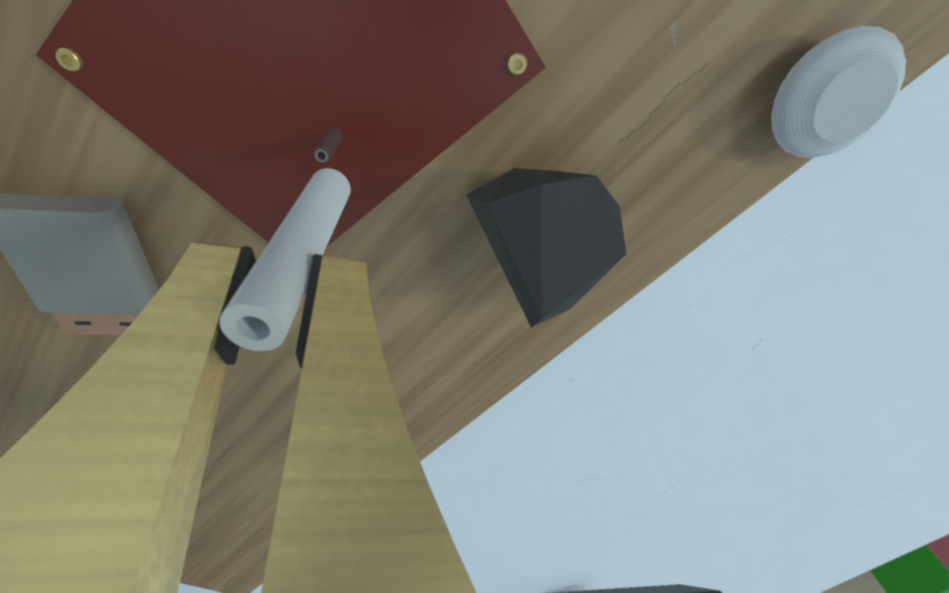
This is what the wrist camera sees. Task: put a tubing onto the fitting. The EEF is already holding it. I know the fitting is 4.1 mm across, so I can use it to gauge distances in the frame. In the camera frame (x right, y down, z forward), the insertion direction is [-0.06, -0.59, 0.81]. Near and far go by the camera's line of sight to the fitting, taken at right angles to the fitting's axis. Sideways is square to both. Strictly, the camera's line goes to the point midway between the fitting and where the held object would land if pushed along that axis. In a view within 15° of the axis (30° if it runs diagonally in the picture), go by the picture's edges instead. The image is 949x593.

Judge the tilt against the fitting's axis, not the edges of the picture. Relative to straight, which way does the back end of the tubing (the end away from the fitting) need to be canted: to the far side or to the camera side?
Camera side
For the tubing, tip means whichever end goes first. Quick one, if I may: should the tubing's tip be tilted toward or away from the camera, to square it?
Away
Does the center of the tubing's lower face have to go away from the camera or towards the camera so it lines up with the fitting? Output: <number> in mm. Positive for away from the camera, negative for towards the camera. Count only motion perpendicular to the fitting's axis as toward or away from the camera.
0
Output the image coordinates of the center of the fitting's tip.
x=321, y=155
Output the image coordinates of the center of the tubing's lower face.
x=331, y=186
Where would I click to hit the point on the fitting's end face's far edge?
x=318, y=161
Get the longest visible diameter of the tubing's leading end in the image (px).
41
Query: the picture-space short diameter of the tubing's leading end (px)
33
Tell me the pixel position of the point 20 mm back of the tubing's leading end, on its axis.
x=307, y=229
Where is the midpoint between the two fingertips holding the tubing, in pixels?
x=285, y=259
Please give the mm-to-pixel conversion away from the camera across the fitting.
3.8
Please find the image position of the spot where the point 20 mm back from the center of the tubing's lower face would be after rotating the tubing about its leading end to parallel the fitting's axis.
x=310, y=226
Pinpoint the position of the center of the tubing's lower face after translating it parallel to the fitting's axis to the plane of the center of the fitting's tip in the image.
x=340, y=169
